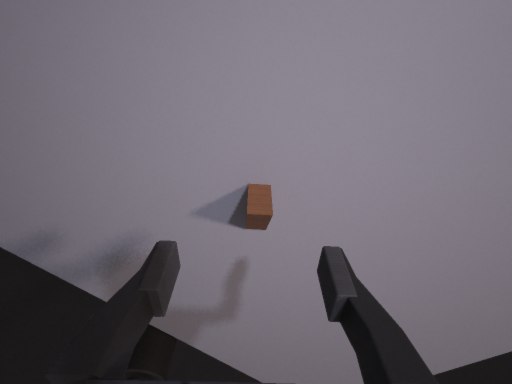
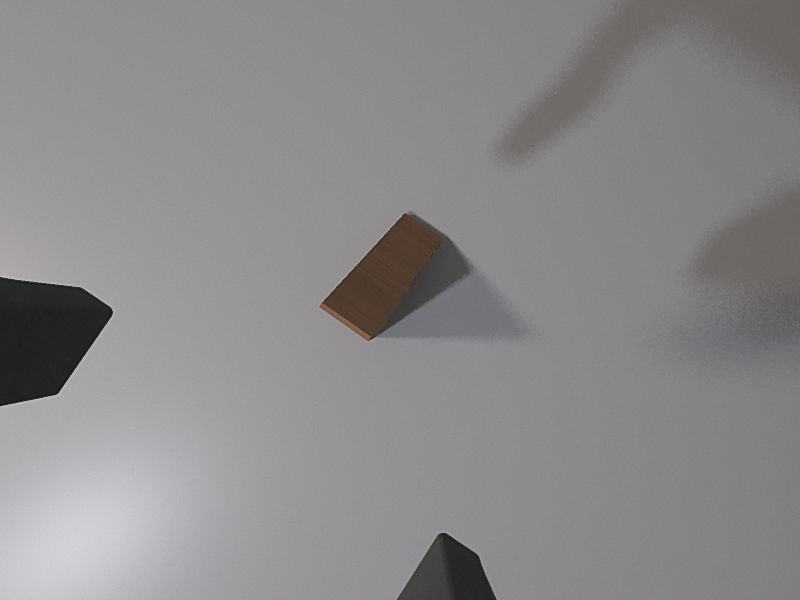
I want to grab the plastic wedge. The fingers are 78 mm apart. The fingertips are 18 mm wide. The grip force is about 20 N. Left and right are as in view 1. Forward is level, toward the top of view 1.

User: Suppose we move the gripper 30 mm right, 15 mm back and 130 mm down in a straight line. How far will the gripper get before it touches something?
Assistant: About 129 mm
